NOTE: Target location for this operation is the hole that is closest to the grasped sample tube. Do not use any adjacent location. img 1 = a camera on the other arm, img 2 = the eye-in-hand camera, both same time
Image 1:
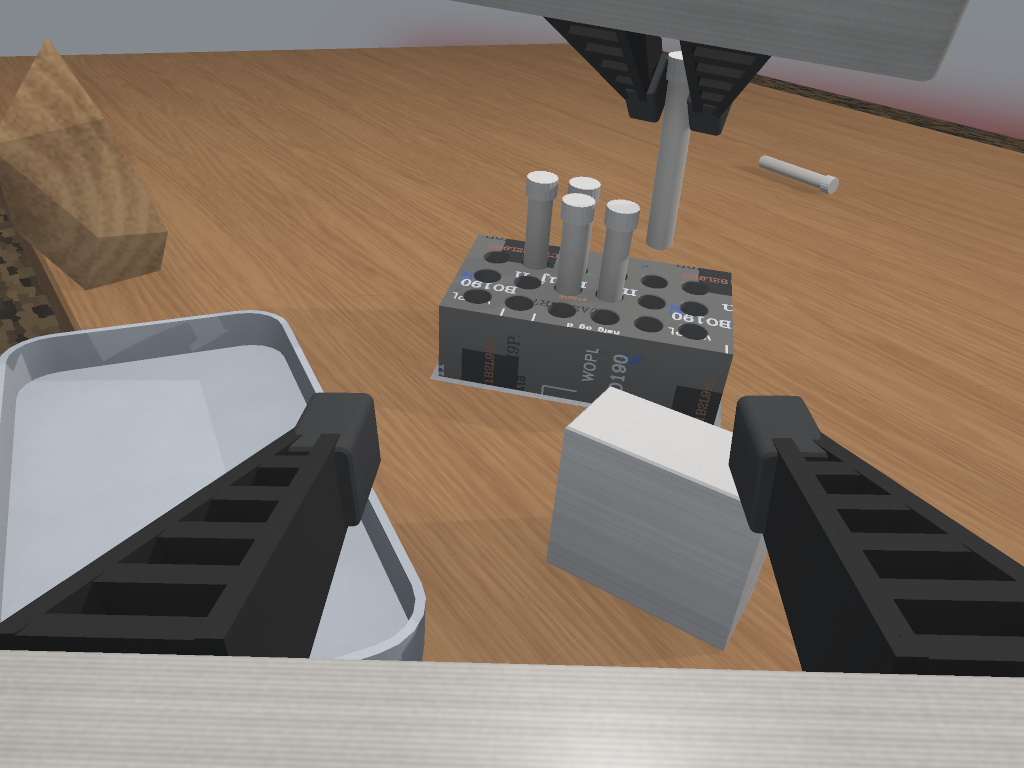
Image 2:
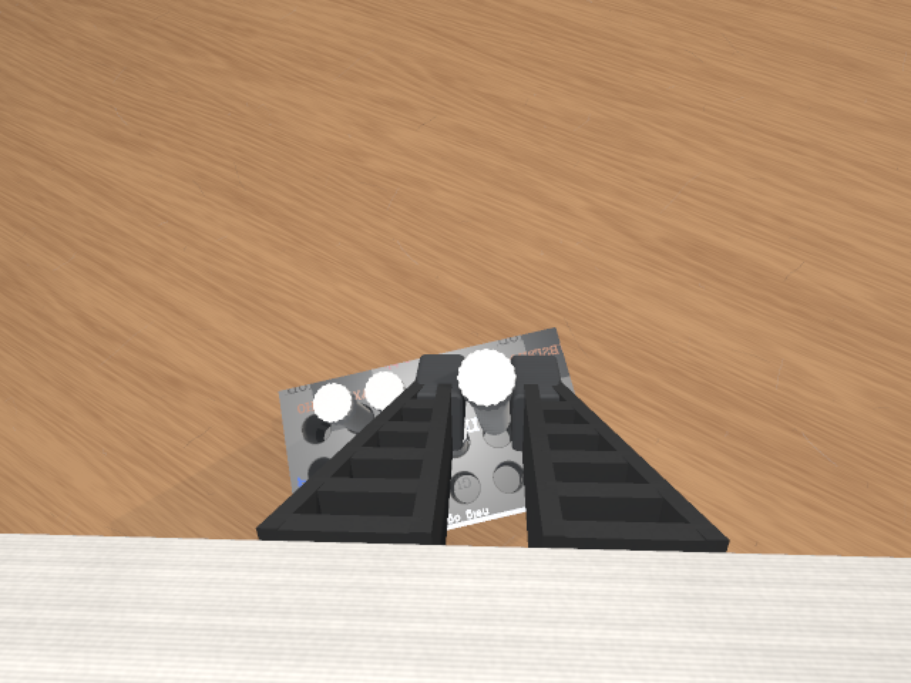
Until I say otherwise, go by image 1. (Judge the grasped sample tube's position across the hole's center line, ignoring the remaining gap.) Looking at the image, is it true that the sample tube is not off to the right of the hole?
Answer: Yes

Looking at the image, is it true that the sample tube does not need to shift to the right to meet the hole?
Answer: No

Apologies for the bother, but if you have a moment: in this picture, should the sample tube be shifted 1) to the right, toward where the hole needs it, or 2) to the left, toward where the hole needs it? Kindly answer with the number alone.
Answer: 1

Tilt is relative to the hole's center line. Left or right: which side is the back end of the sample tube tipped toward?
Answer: Left

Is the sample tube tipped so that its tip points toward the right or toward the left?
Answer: Its tip points toward the right.

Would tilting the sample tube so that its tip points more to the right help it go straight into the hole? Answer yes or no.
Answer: no

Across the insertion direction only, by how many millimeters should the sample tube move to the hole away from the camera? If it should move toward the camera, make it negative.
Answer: -1 mm

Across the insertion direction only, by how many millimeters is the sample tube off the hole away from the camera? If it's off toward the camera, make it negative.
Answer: +1 mm
